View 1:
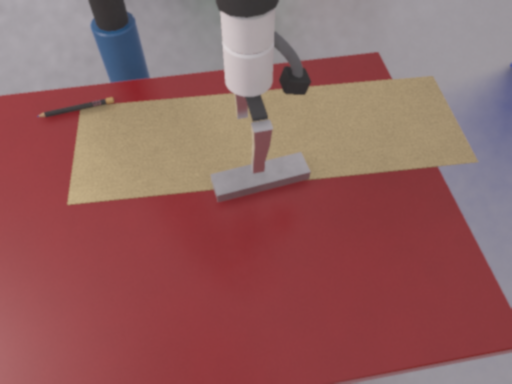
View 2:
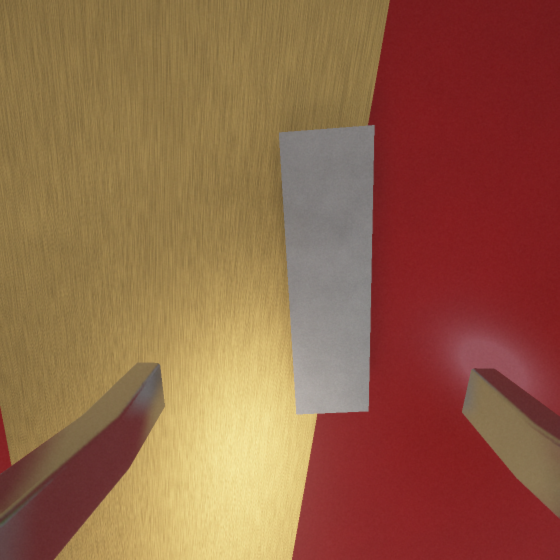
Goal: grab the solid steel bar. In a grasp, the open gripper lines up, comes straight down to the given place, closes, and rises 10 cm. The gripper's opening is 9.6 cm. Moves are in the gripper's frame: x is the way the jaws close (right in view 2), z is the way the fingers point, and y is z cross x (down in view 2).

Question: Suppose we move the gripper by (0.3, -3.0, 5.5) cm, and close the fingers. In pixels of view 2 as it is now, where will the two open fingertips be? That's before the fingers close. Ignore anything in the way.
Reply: (209, 258) and (414, 260)

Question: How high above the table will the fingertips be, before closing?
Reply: 2.3 cm

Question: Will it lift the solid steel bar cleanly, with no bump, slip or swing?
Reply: No.

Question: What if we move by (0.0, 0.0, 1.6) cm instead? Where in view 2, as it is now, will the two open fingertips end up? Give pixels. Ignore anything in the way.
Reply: (180, 358) and (439, 363)

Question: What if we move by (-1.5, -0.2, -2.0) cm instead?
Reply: (71, 428) and (458, 436)
